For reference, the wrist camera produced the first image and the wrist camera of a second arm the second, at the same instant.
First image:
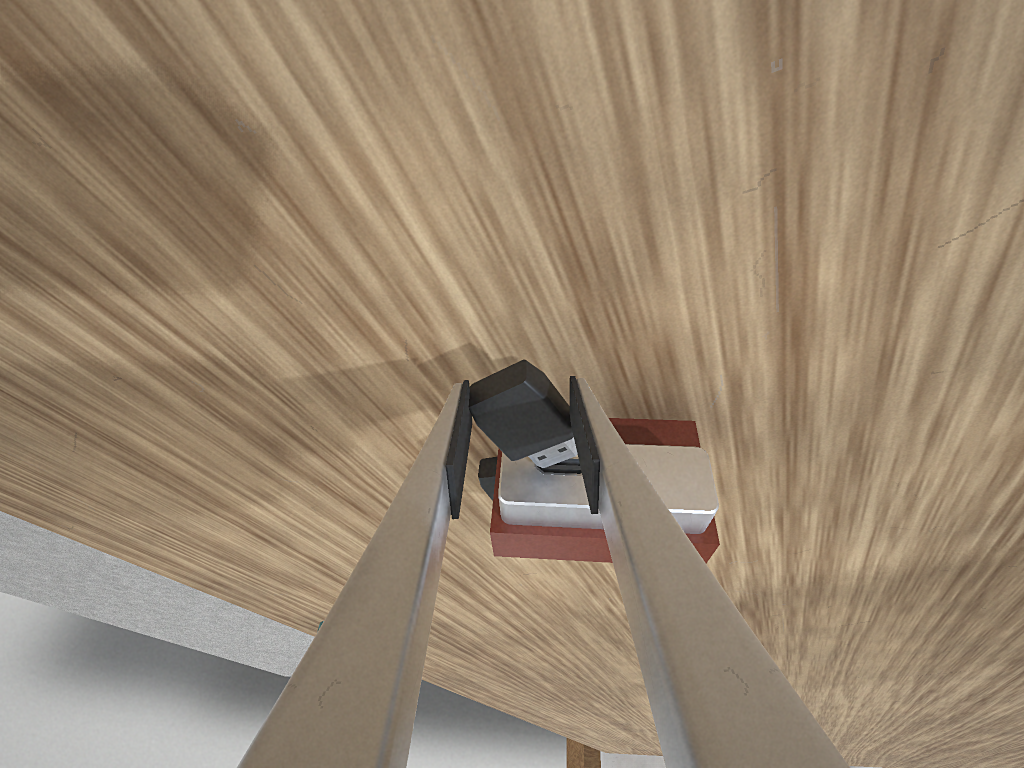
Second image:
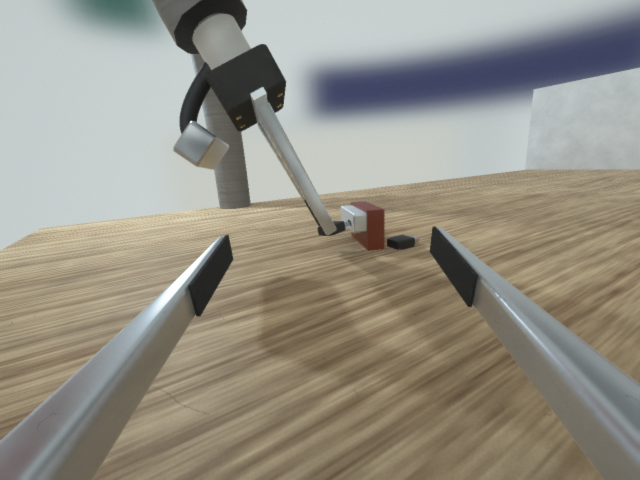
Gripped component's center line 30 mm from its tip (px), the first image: [498, 385]
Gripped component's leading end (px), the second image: [345, 223]
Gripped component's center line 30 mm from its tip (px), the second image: [323, 231]
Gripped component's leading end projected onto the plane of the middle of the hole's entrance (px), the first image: [558, 466]
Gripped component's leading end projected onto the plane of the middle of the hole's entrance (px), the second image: [349, 222]
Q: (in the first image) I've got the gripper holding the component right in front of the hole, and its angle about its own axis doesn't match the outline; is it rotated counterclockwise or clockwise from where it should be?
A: It's rotated 5° counterclockwise from where it should be.
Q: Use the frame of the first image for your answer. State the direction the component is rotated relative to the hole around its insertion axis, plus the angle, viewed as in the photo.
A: counterclockwise, 5°
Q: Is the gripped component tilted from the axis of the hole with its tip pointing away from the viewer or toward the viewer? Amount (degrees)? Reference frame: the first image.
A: Toward, 5 degrees
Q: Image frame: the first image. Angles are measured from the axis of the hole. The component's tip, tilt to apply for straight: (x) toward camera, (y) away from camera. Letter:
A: y
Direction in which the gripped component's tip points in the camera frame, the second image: [0.74, -0.30, 0.60]
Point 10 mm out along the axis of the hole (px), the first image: [563, 446]
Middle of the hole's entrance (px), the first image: [562, 465]
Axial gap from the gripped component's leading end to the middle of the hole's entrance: 0.51 cm
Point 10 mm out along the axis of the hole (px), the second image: [340, 223]
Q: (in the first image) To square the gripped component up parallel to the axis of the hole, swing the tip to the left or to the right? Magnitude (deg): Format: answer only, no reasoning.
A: Left, 31 degrees
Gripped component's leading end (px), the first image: [559, 456]
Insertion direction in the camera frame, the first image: [0.04, 0.64, 0.77]
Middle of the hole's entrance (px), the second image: [349, 222]
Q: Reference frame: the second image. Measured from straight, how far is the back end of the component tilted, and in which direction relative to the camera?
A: 29°, toward the camera
